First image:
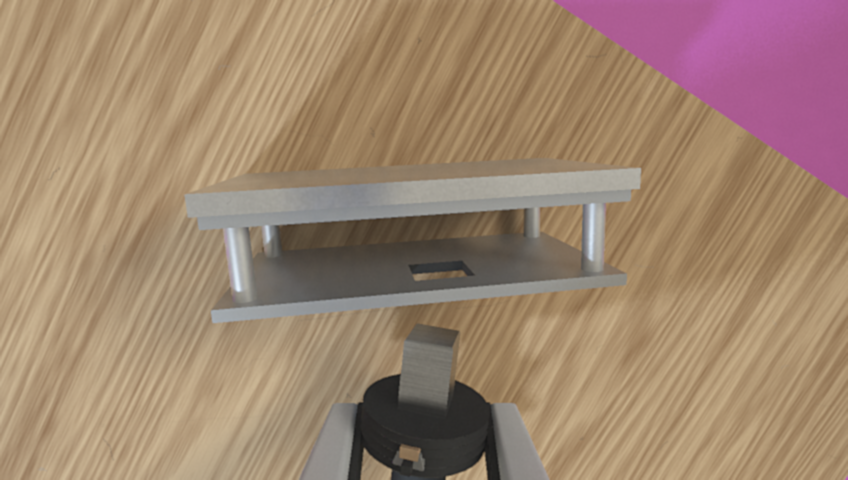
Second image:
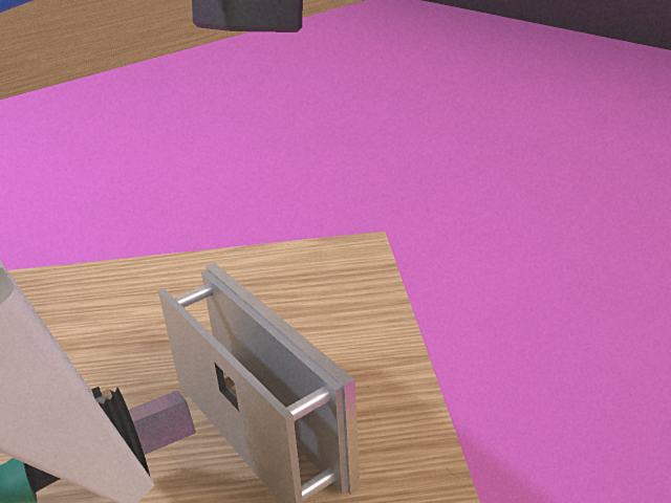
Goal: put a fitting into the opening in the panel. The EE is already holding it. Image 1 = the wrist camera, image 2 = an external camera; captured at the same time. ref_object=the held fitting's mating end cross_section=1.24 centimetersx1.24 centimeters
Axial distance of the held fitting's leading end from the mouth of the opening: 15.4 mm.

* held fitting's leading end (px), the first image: (433, 334)
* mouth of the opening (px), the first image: (440, 280)
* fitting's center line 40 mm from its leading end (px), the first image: (418, 471)
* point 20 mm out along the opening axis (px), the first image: (443, 355)
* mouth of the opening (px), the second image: (226, 386)
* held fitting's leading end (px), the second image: (186, 411)
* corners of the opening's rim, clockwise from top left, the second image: (214, 361), (234, 382), (239, 412), (219, 390)
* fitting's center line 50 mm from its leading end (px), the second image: (39, 471)
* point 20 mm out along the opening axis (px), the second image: (175, 413)
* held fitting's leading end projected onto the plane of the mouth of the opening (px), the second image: (225, 390)
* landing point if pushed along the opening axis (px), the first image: (431, 277)
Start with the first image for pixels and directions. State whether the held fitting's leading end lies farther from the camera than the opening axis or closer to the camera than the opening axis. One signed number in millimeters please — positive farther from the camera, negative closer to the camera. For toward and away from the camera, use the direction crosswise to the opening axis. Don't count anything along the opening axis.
2.9
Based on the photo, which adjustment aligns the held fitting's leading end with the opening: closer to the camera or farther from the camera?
closer
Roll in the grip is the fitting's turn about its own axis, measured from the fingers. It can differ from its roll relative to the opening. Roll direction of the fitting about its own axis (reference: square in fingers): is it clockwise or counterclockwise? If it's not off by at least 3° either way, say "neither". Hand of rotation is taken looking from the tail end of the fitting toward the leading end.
counterclockwise
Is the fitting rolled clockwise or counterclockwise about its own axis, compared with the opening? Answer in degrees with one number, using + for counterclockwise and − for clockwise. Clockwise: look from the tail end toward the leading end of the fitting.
21
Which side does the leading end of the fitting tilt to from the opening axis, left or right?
right
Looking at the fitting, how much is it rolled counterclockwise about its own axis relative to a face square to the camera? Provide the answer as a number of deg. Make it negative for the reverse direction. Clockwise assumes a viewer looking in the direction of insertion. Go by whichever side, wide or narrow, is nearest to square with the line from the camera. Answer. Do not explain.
9
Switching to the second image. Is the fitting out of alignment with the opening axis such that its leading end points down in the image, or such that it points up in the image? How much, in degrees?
down, 6°
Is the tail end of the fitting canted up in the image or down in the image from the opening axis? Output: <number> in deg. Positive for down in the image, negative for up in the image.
-6
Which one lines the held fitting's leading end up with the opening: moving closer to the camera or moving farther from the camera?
closer
